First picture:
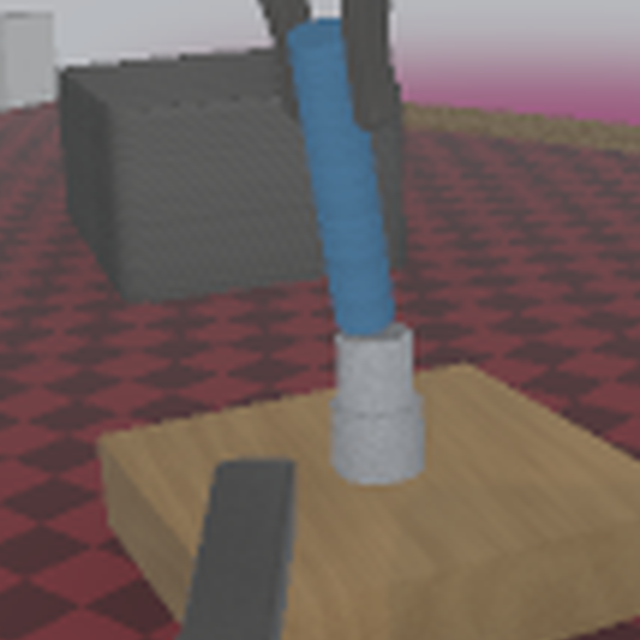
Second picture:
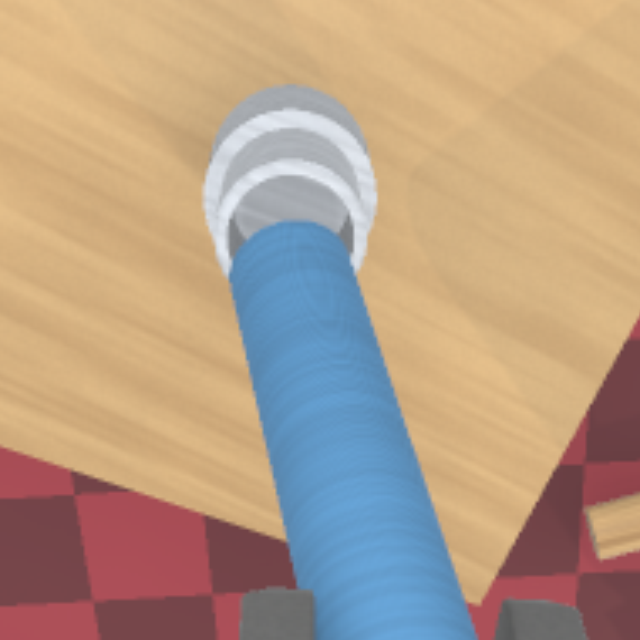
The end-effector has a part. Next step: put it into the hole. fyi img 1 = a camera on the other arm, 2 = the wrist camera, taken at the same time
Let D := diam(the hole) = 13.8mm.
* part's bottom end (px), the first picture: (365, 316)
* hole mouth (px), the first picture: (373, 332)
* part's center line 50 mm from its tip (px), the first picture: (333, 114)
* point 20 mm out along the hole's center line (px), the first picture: (370, 243)
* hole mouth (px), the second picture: (290, 239)
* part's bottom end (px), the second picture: (289, 273)
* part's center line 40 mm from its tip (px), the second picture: (366, 548)
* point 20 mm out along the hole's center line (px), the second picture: (291, 300)
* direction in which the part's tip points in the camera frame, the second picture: [-0.15, -0.74, 0.65]
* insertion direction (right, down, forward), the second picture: [0.01, -0.52, 0.86]
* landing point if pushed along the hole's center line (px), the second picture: (289, 261)
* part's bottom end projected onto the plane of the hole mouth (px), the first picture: (366, 334)
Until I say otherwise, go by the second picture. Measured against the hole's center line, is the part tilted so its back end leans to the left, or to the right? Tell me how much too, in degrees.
right, 9 deg
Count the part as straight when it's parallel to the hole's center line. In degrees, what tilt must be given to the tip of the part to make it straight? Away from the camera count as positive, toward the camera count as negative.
+18°
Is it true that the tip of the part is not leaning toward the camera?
No
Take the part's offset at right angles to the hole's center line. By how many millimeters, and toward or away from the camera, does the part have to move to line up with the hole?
2.4 mm toward the camera.
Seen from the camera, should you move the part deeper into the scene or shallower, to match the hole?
Shallower
